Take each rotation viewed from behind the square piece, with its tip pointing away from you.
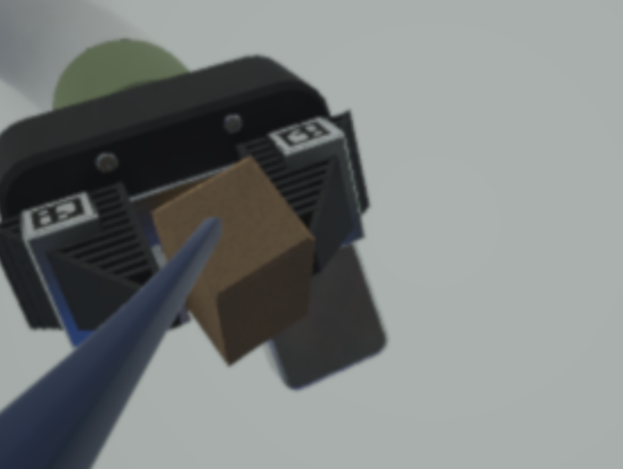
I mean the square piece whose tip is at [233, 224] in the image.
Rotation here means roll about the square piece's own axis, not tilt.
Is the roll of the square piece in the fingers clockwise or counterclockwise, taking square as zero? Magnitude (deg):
Clockwise, 12°

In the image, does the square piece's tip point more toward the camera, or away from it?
Toward
